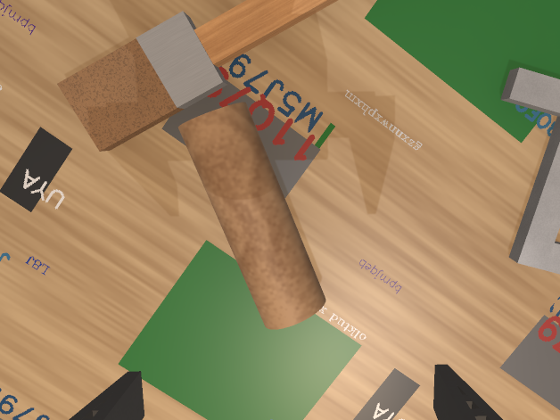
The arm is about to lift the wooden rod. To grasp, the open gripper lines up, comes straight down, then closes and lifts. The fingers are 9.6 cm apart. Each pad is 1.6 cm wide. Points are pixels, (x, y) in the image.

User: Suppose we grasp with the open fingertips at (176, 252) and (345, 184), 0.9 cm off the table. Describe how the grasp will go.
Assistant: It's held firmly, and lifts cleanly.
